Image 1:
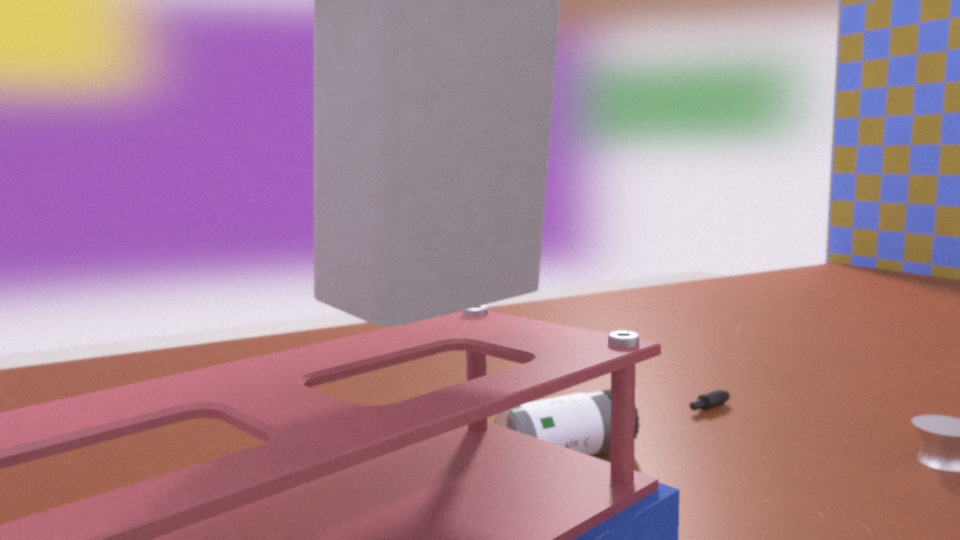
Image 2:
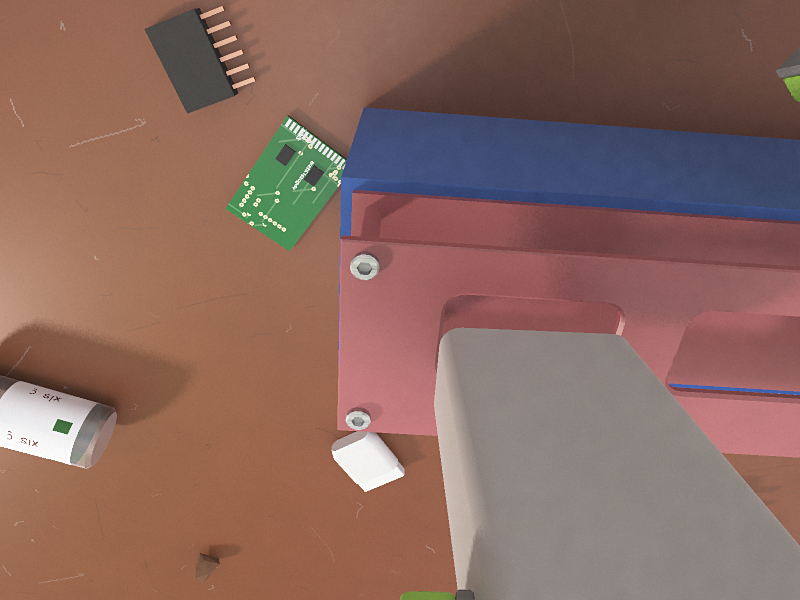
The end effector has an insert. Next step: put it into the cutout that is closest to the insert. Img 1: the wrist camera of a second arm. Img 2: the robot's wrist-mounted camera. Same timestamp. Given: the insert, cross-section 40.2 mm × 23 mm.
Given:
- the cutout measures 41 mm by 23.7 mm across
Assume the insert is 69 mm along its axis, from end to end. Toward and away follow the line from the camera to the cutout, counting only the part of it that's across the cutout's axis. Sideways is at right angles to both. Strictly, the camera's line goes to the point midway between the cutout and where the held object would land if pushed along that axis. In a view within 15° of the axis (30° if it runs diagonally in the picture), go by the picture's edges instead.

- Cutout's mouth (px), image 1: (422, 367)
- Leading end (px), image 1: (431, 291)
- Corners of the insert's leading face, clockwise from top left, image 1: (304, 295), (465, 264), (547, 288), (385, 329)
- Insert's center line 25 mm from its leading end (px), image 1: (436, 158)
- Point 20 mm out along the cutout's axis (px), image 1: (418, 262)
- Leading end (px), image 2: (529, 378)
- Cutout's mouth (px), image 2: (527, 344)
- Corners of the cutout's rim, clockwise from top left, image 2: (447, 295), (626, 307), (600, 388), (436, 378)
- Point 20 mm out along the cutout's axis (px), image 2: (545, 399)
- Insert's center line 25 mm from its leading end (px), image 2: (562, 453)
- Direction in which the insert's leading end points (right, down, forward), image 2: [-0.02, -0.39, 0.92]
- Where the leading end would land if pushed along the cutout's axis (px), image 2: (518, 341)
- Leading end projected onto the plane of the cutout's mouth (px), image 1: (433, 365)
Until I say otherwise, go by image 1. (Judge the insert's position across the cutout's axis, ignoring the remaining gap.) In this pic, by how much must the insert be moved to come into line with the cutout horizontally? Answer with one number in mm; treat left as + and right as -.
+2 mm
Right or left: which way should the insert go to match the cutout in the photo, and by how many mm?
Left, 2 mm
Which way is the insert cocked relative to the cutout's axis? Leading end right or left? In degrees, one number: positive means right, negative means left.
-4
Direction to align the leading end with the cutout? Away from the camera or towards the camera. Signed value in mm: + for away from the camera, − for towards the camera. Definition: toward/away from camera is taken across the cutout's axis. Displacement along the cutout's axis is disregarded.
-1
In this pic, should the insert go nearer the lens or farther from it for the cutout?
Nearer
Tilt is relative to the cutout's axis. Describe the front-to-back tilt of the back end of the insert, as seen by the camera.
Leaning toward the camera
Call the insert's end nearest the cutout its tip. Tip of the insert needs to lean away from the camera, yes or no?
No
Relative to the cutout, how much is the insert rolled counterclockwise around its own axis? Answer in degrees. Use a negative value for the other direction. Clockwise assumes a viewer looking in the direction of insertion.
1
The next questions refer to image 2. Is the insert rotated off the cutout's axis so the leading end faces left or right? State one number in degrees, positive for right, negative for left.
-4
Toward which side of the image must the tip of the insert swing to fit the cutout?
Right
